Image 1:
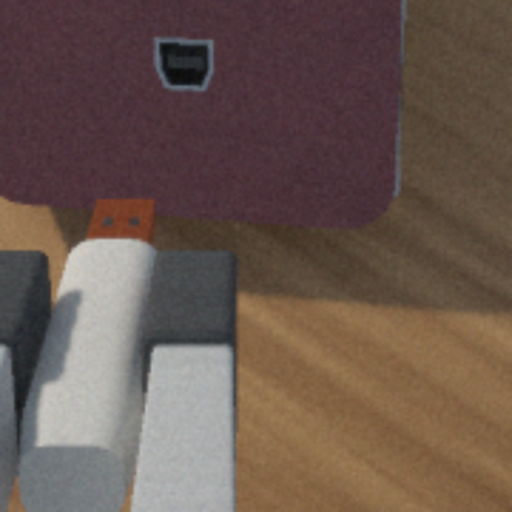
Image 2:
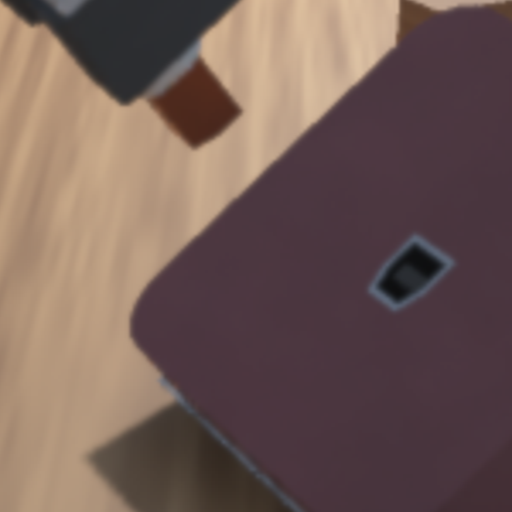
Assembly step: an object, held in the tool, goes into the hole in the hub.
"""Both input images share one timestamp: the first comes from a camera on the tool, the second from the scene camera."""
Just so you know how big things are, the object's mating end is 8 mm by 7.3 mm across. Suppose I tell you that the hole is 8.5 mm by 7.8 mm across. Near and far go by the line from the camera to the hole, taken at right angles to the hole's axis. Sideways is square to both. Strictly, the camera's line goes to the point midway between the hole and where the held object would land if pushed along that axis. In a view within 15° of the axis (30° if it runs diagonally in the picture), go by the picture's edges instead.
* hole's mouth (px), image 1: (184, 64)
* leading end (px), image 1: (127, 221)
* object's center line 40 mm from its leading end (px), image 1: (79, 444)
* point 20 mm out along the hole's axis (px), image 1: (156, 118)
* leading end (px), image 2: (205, 120)
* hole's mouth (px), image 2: (408, 274)
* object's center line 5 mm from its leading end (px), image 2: (184, 94)
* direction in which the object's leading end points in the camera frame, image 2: [0.49, 0.53, 0.70]
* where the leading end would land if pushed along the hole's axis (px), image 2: (365, 314)
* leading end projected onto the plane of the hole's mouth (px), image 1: (183, 103)
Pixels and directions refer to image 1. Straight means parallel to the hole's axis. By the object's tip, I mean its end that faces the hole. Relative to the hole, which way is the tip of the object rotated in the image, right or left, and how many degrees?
Left, 8 degrees
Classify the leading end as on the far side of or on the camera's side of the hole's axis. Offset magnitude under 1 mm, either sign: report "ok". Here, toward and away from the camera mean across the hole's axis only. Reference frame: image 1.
far side
